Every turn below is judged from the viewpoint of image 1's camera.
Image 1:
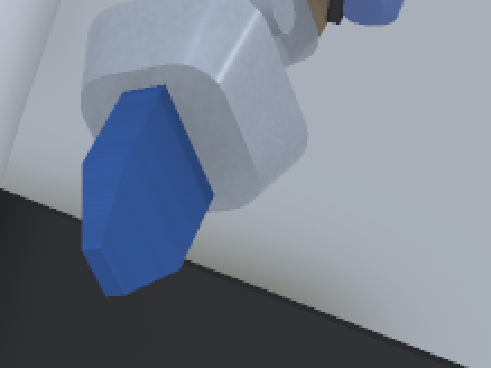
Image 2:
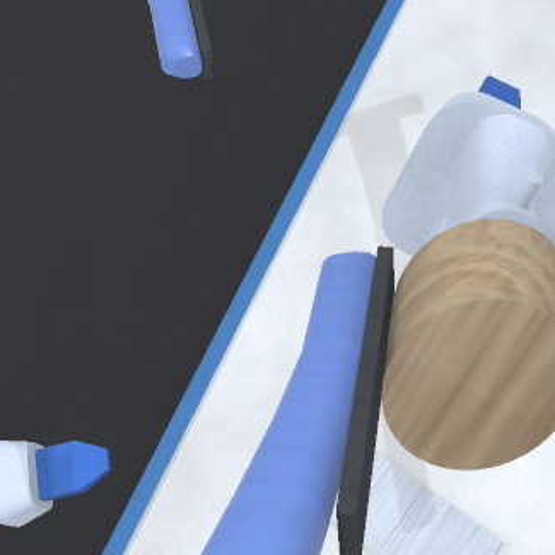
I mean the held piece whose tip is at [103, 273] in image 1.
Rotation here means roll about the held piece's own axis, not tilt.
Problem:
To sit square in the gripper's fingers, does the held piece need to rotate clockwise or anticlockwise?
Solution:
clockwise
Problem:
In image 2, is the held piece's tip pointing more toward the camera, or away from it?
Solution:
away
